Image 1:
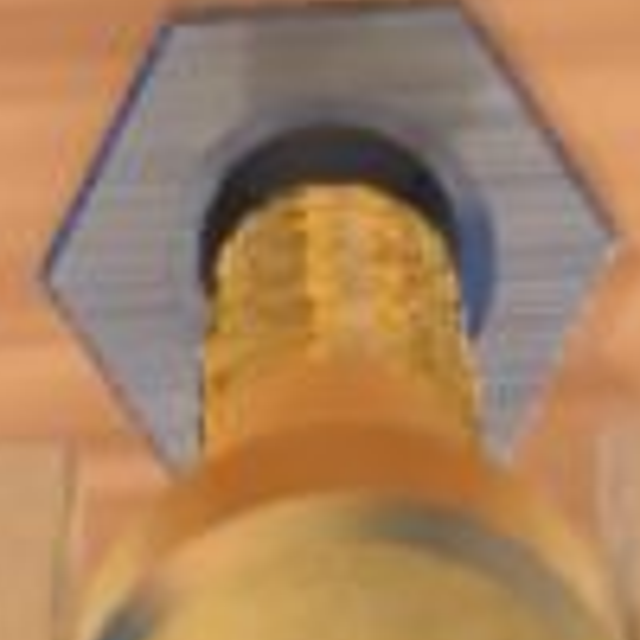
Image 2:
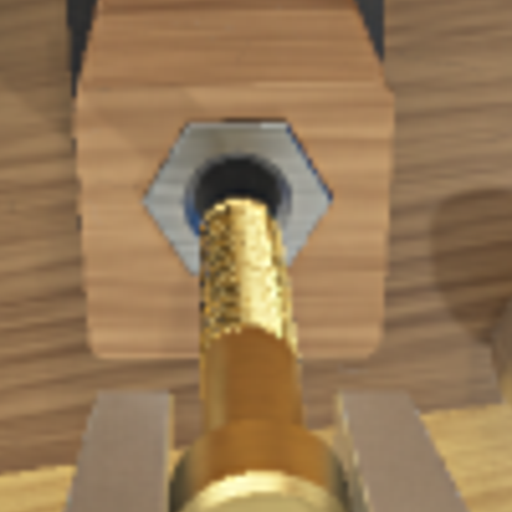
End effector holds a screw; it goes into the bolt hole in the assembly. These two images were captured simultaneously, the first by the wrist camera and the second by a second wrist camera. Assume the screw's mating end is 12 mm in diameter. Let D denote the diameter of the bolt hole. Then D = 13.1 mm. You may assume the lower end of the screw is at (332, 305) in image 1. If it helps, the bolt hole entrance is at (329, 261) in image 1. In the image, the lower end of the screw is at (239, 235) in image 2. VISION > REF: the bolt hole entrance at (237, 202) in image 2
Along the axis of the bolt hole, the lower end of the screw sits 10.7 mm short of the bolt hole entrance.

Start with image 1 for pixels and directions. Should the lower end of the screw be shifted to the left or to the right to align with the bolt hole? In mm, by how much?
0 mm
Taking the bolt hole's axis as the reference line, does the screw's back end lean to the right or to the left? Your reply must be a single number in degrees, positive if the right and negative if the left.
0
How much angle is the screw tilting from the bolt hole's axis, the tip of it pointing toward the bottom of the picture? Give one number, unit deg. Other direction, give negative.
0
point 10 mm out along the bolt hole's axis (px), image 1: (332, 305)
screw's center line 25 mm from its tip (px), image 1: (338, 437)
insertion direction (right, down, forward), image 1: [-0.04, -0.01, 1.00]
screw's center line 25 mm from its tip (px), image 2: (246, 322)
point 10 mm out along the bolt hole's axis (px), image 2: (239, 232)
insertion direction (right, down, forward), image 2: [0.00, -0.56, 0.83]
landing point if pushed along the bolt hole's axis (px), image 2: (237, 203)
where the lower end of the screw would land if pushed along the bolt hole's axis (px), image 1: (330, 258)
